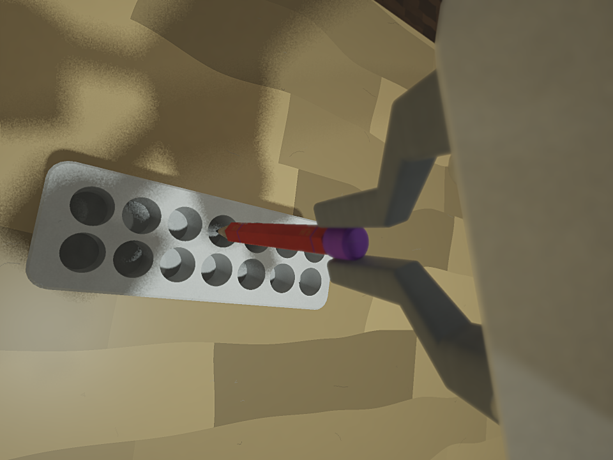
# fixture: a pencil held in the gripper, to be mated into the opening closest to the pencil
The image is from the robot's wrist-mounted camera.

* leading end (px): (216, 231)
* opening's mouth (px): (223, 231)
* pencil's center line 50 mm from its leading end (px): (263, 235)
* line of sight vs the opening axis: 23 degrees
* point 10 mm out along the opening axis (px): (231, 230)
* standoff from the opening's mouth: 2.4 mm
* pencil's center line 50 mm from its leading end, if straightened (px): (266, 228)
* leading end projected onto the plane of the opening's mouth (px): (214, 231)
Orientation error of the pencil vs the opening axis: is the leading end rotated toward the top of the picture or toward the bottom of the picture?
up
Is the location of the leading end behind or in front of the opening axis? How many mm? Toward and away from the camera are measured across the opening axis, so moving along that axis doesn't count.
in front, 4.6 mm
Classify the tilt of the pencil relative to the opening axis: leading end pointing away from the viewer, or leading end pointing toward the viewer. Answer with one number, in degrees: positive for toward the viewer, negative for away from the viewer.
-1
